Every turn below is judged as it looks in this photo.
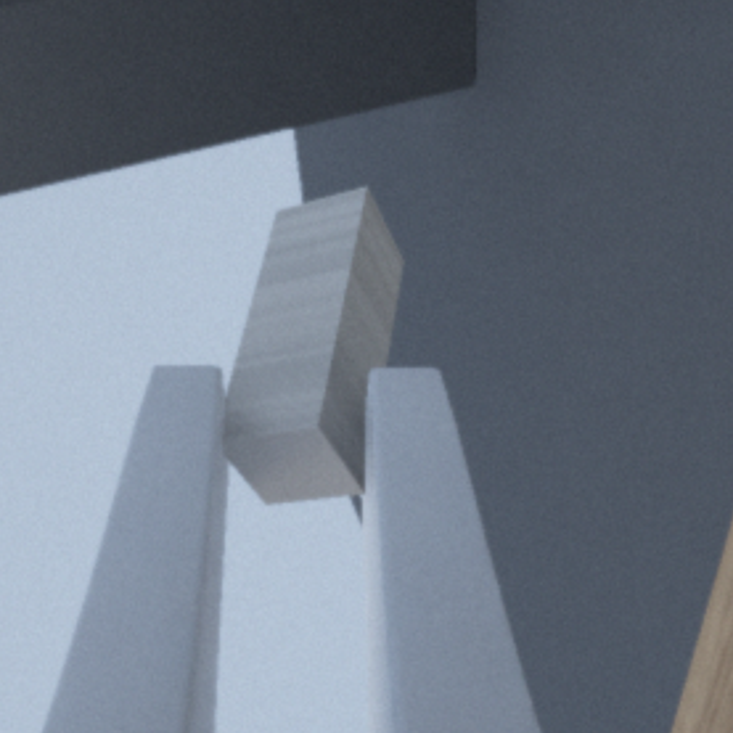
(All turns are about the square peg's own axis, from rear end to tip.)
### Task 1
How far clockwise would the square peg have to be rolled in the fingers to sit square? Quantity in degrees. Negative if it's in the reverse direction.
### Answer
26
